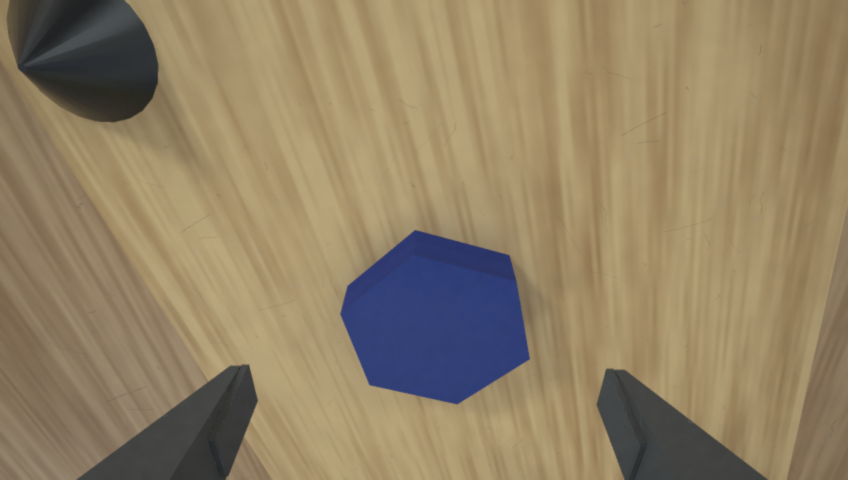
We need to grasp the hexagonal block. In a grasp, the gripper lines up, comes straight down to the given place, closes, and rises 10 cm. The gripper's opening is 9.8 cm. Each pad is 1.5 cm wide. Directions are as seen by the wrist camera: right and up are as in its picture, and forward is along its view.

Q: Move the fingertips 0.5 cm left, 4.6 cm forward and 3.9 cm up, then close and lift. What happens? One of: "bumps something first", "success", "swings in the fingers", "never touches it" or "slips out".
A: slips out
